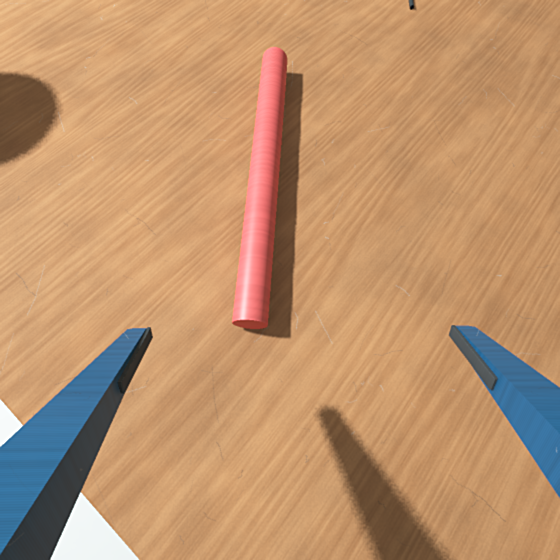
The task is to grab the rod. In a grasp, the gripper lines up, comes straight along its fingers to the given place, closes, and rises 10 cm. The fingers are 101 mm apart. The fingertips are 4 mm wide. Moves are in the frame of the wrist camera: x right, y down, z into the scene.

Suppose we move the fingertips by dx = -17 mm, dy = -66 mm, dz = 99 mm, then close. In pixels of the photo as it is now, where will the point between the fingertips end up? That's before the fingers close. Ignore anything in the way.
[265, 202]

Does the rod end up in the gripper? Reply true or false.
true
